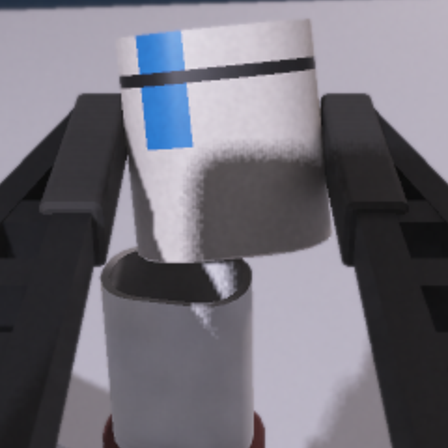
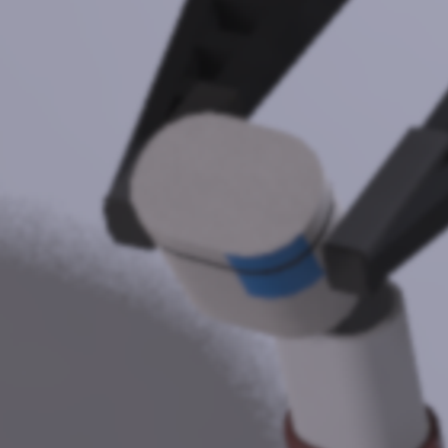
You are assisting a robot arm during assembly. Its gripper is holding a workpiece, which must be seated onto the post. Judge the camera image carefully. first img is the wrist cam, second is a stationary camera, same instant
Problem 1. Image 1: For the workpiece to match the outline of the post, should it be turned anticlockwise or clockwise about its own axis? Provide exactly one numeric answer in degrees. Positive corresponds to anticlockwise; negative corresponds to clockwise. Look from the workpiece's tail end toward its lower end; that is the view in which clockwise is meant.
-12
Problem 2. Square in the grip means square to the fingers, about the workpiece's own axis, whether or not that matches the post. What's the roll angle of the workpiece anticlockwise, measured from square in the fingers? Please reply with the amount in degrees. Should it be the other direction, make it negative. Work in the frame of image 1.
-1
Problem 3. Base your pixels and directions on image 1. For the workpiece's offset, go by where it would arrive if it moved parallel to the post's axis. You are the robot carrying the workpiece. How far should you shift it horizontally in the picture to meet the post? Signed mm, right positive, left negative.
-6.7 mm
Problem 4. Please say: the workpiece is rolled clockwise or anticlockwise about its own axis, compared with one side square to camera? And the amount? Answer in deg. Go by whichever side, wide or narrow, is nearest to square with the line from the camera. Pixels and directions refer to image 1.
2 deg clockwise
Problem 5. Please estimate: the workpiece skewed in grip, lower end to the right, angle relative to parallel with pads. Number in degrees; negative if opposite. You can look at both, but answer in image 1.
6
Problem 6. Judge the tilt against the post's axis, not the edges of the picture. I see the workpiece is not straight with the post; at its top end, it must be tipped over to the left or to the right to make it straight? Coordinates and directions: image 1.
It must be tipped to the right.
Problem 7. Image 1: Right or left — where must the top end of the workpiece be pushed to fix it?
It must be pushed to the right.
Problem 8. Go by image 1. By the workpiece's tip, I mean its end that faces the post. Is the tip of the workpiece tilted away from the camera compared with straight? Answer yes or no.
no
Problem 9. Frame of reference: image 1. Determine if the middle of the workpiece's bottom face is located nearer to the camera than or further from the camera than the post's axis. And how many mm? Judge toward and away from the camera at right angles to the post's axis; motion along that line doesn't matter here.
0.7 mm further
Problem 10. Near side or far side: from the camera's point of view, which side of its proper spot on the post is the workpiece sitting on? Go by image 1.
Far side
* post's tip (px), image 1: [176, 274]
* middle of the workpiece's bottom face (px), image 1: [234, 242]
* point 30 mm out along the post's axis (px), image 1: [164, 17]
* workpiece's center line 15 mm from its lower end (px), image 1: [221, 109]
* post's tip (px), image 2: [334, 297]
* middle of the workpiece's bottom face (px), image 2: [275, 271]
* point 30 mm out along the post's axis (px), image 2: [296, 112]
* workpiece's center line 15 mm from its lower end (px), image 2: [245, 217]
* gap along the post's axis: 3.4 mm
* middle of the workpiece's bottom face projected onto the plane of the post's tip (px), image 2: [280, 291]
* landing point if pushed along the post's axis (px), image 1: [235, 268]
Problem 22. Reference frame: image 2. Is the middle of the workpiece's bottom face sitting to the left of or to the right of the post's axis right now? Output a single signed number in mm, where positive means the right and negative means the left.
-5.9
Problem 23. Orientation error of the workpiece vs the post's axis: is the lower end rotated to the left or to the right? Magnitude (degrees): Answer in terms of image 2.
7 deg right
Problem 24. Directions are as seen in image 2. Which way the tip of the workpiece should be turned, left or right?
It should be turned to the left.
